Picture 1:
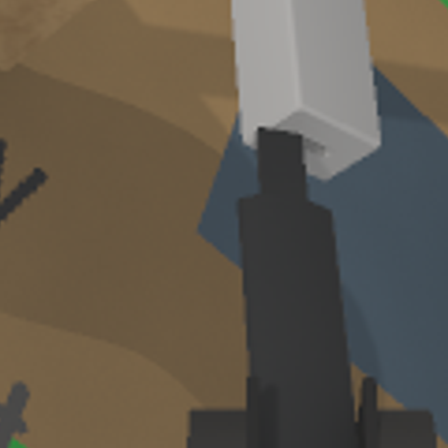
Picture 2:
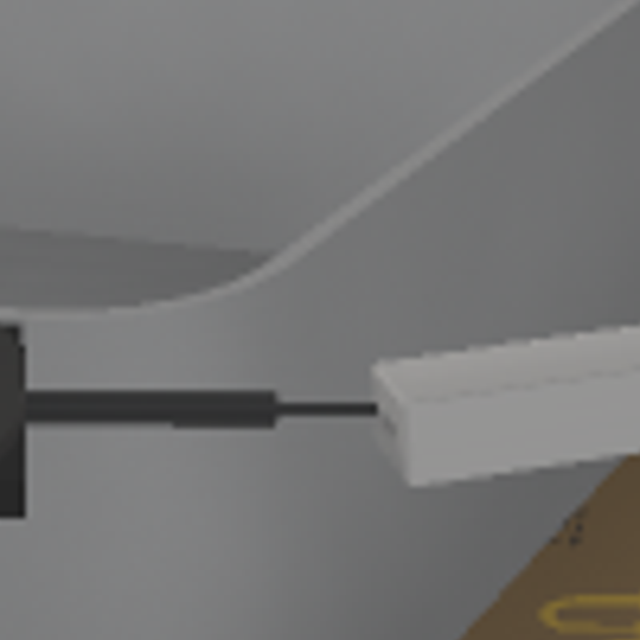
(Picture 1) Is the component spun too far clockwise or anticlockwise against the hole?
anticlockwise
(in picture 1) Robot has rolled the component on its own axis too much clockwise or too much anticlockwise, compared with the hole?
anticlockwise
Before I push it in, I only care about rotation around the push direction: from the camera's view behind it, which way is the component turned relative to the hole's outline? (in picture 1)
Counterclockwise
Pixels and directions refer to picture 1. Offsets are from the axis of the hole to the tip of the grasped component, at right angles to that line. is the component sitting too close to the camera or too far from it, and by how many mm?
too close to the camera, 3.1 mm
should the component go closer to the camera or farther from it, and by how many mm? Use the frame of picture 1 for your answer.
farther from the camera, 3.1 mm
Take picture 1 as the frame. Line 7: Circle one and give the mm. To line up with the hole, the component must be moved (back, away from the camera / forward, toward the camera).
Back, away from the camera, 3.1 mm
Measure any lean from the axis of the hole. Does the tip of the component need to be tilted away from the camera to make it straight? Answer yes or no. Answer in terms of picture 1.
no
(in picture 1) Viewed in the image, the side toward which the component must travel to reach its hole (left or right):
Right
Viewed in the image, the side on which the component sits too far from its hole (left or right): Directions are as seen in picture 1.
Left
